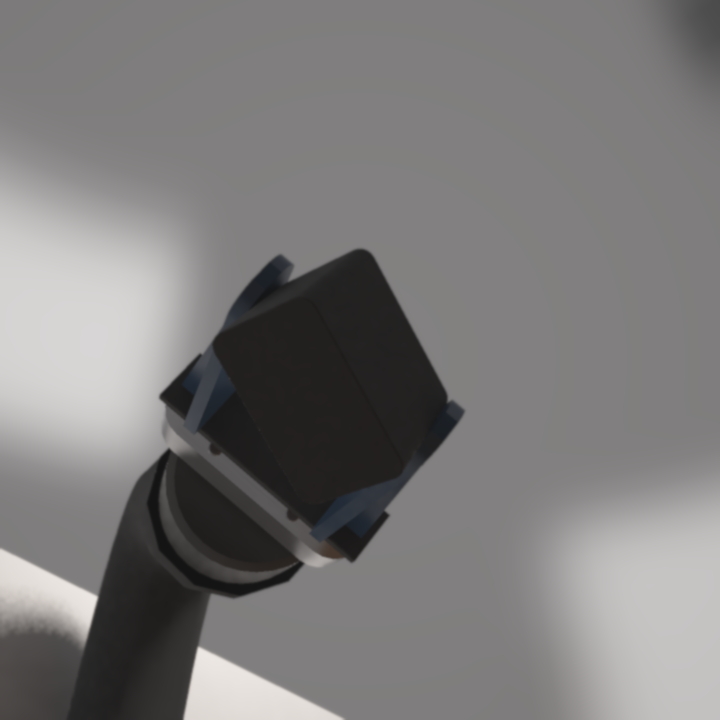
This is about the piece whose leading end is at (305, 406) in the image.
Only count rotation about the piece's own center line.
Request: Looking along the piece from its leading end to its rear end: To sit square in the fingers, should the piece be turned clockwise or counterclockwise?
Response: counterclockwise

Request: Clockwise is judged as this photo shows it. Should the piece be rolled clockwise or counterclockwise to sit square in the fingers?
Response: counterclockwise
